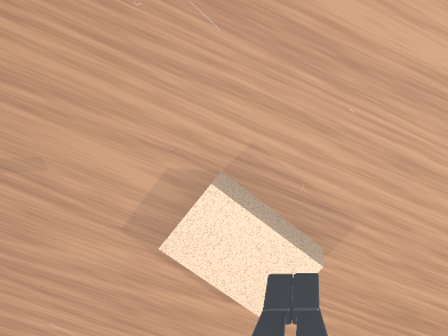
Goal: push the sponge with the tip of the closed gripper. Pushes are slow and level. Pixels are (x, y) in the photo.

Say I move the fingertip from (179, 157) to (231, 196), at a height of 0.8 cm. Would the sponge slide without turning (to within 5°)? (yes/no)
no
